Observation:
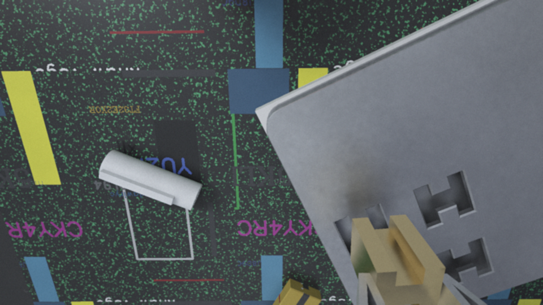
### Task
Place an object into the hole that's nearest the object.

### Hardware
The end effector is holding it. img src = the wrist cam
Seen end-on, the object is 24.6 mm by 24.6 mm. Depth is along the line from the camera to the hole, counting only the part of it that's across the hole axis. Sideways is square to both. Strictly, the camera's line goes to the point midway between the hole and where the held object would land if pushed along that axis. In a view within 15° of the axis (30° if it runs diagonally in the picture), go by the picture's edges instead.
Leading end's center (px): (377, 237)
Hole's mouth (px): (364, 232)
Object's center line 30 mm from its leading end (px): (404, 289)
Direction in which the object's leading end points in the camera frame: [-0.02, -0.39, 0.92]
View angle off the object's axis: 44°
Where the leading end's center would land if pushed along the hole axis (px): (367, 220)
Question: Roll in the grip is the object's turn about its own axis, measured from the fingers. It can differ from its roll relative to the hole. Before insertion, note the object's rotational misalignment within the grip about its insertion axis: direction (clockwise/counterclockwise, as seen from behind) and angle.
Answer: Counterclockwise, 4°
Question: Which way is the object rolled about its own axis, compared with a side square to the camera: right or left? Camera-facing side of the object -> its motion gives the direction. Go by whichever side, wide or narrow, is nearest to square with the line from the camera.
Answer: Right
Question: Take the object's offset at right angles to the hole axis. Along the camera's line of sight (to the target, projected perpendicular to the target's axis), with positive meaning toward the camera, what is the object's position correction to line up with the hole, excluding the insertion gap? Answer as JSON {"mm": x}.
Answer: {"mm": -5.9}
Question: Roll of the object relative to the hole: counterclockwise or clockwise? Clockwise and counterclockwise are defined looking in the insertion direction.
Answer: Clockwise
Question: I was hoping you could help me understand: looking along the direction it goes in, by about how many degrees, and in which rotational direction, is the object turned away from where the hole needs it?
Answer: 21° clockwise
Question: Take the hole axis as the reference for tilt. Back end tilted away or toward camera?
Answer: away
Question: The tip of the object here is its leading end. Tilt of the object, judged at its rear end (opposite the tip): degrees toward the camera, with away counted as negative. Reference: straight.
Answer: -4°
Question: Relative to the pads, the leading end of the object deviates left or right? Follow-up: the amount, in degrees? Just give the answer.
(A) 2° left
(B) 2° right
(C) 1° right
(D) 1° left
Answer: A
